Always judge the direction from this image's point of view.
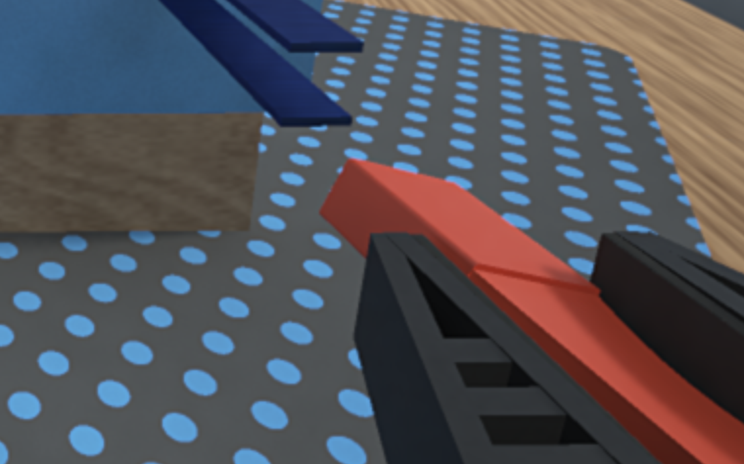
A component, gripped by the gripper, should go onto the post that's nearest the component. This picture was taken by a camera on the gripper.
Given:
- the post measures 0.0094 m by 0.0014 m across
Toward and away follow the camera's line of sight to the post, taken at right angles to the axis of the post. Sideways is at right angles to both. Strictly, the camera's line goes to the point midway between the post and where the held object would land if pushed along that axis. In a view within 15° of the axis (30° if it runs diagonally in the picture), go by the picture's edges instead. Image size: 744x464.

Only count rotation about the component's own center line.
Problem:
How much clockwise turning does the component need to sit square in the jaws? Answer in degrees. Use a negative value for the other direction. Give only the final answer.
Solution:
-19.3

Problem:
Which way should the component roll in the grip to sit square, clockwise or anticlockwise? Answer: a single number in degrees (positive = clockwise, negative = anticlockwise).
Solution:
-19.3
